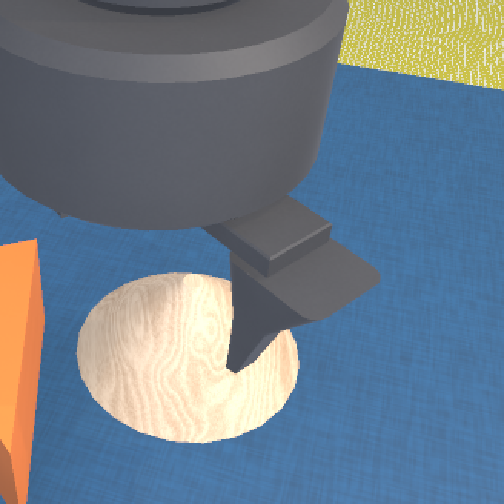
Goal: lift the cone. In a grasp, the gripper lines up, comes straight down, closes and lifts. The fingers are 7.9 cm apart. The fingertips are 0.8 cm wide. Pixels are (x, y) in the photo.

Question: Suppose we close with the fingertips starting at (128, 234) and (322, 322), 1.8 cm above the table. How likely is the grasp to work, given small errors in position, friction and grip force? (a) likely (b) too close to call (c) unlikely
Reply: c
